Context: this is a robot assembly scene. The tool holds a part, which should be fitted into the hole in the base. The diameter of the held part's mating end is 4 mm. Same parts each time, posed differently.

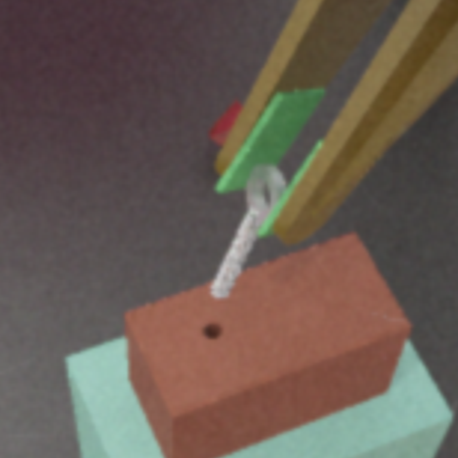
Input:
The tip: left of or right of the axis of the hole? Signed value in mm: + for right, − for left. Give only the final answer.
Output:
1.1
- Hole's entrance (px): (212, 330)
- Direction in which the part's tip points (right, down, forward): [-0.30, 0.55, 0.78]

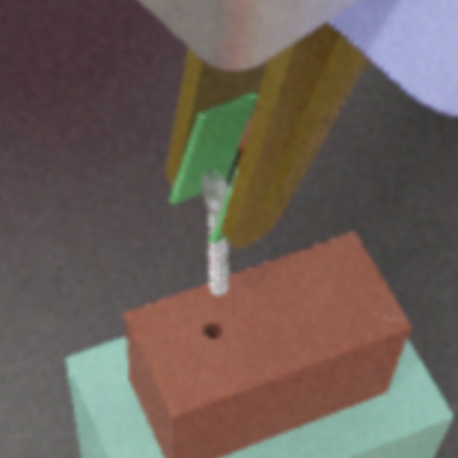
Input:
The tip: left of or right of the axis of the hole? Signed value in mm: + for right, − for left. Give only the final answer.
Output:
0.8
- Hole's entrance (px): (212, 330)
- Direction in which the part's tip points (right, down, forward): [0.00, 0.52, 0.86]

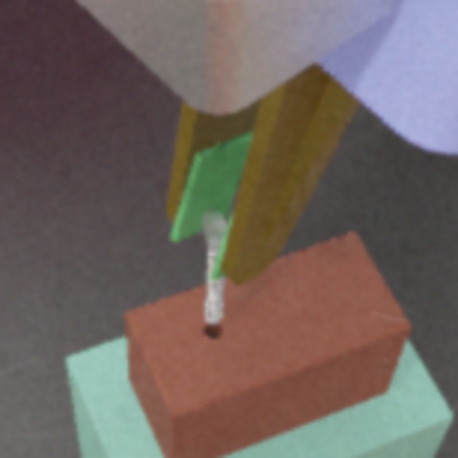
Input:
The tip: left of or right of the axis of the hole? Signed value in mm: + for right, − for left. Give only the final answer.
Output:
0.0
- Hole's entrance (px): (212, 330)
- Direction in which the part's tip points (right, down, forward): [-0.04, 0.48, 0.88]

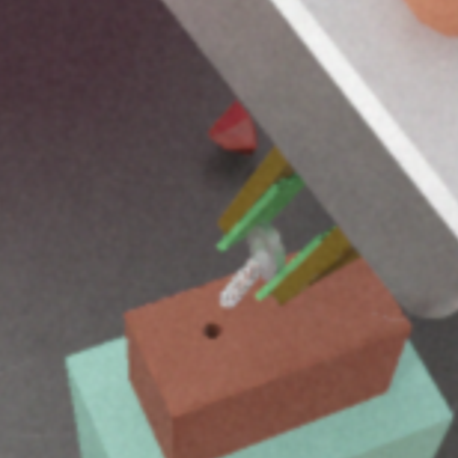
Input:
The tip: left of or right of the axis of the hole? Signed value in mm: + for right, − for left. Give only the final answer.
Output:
3.1
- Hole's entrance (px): (212, 330)
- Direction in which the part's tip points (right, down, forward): [-0.25, 0.25, 0.94]

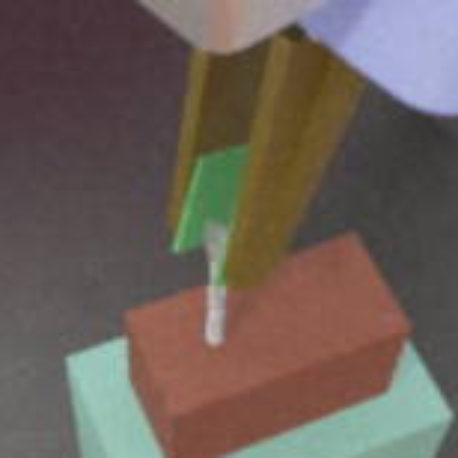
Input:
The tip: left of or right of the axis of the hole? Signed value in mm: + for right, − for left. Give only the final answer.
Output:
0.7
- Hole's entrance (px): (212, 330)
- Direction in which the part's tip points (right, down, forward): [-0.04, 0.58, 0.81]

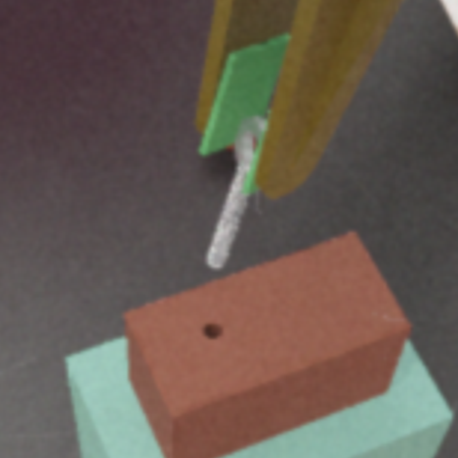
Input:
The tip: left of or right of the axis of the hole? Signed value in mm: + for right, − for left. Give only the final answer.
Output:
-0.3
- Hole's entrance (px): (212, 330)
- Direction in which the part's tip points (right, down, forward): [-0.25, 0.64, 0.73]

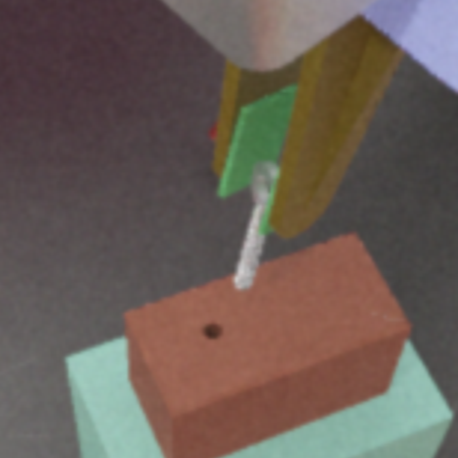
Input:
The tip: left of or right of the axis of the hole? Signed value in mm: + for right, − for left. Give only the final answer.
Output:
6.3
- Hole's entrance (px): (212, 330)
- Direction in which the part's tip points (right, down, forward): [-0.16, 0.55, 0.82]

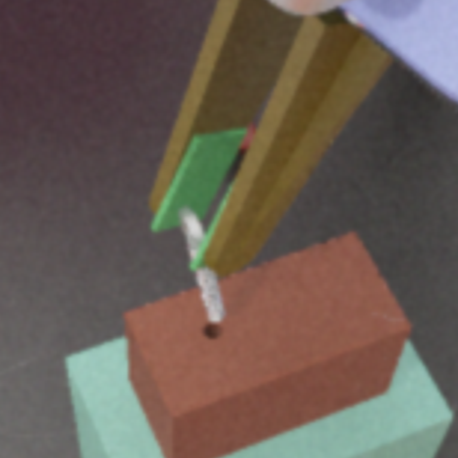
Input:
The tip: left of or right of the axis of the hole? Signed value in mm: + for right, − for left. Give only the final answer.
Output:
0.8
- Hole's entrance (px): (212, 330)
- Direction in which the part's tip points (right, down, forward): [0.14, 0.49, 0.86]
